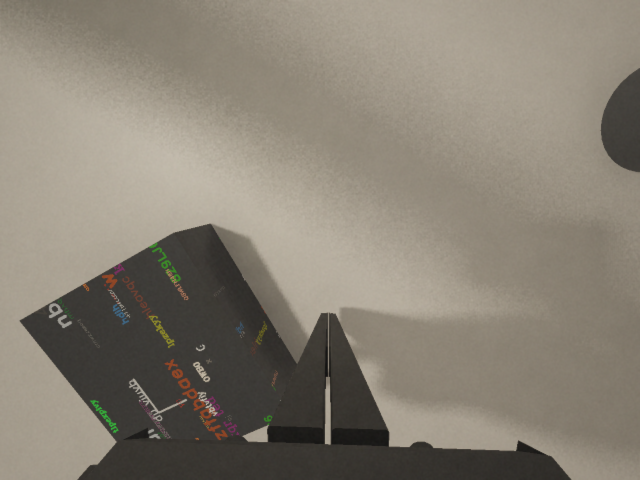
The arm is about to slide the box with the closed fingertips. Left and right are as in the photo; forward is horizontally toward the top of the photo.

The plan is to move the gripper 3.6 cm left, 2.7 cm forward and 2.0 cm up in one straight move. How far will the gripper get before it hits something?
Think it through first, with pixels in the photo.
Path of the gripper's tip: (328, 324) to (238, 287)
Height above the table: 1.3 cm to 3.3 cm
Nothing is in the way.
Answer: All the way

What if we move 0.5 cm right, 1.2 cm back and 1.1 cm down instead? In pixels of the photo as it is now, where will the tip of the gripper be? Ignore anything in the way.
(336, 334)

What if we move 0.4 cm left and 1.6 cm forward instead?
(319, 294)

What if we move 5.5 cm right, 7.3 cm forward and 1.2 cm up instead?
(472, 167)
